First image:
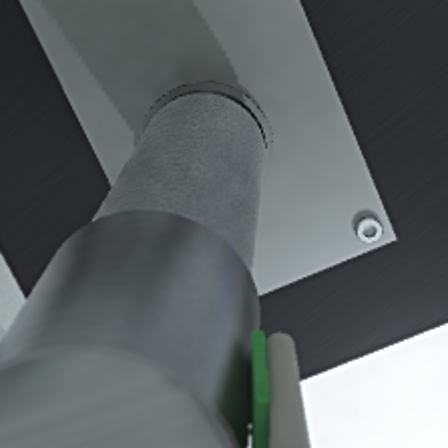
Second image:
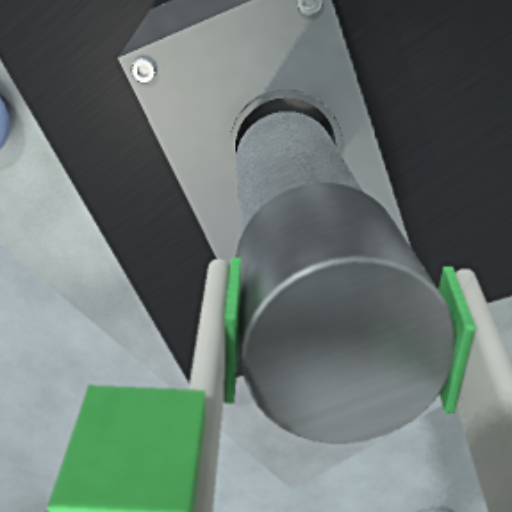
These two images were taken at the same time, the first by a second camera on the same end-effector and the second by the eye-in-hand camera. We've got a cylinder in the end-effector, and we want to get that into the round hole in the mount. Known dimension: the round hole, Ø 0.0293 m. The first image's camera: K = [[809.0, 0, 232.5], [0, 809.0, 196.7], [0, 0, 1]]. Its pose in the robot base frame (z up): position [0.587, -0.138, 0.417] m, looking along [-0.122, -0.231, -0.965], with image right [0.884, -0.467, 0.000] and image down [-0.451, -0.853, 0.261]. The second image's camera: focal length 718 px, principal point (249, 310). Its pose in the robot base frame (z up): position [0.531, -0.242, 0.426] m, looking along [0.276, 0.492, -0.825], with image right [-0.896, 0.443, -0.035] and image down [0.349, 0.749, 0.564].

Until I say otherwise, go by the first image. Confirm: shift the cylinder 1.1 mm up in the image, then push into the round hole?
Not yet. That move goes the wrong way. Tilt the cylinder's tail end 5° right and 7° up in the image, pivoting on its tip. Shift the cylinder 1.1 mm down in the image. Then guide it straight in.
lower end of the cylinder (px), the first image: (204, 153)
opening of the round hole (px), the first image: (205, 150)
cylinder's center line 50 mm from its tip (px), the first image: (171, 248)
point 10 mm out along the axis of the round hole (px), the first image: (204, 159)
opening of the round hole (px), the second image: (285, 147)
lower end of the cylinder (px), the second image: (285, 162)
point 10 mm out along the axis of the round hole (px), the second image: (285, 161)
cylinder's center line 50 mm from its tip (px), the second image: (306, 225)
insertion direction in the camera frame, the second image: [0.04, -0.56, 0.83]
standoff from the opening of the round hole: 8.3 mm
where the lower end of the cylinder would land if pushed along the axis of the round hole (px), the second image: (285, 151)
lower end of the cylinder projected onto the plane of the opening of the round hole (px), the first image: (205, 145)
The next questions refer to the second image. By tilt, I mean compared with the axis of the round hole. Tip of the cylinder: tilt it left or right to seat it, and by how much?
Right by 5°
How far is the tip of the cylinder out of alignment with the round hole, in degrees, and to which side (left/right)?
5 degrees, left
